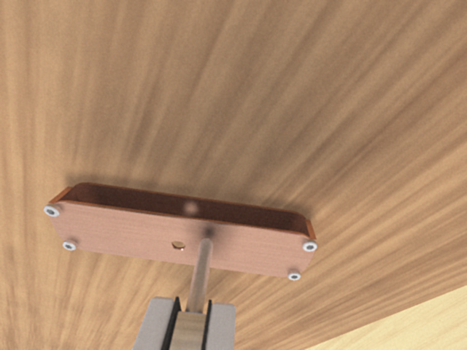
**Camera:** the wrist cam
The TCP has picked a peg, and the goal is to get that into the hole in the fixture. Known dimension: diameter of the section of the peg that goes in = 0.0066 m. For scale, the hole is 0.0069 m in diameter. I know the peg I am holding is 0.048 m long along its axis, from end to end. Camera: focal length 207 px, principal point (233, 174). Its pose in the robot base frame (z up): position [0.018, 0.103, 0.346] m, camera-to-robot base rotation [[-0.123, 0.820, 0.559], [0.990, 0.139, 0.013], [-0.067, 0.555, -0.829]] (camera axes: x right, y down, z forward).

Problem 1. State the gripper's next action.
Shift the peg 13 mm to the left and 13 mm away from the viewer. Then push it straight in.

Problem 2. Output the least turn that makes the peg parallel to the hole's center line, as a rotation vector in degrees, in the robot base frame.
[1, -2, 0]

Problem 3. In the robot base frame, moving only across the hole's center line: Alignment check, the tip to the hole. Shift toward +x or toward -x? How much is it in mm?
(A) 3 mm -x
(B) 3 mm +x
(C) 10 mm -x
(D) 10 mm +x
D

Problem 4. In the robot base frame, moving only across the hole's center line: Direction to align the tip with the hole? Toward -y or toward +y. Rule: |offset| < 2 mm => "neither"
-y

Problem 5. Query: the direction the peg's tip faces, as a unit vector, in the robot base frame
[-0.03, -0.02, -1.00]

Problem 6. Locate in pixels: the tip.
(207, 239)

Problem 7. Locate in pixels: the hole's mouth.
(178, 245)

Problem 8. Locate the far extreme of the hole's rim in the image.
(177, 249)

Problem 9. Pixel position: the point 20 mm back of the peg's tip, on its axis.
(199, 280)

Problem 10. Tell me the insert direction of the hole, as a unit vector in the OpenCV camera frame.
[0.07, -0.56, 0.83]

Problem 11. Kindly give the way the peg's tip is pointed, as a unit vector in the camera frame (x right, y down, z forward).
[0.05, -0.58, 0.81]

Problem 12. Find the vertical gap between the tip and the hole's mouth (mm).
2

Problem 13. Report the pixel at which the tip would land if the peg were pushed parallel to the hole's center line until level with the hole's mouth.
(207, 236)

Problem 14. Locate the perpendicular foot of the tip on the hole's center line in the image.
(177, 248)
